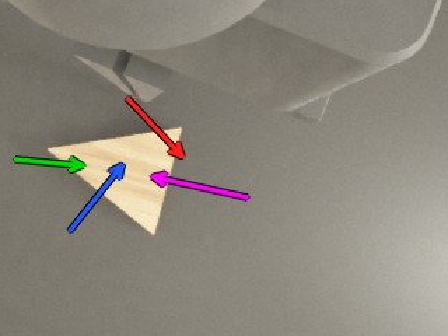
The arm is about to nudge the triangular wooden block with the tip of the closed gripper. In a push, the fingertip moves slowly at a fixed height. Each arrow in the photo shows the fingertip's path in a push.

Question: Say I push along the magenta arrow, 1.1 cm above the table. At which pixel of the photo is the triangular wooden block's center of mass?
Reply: [128, 170]

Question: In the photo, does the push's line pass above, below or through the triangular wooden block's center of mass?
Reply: Through it

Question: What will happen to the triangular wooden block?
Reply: It slides along with almost no turn.
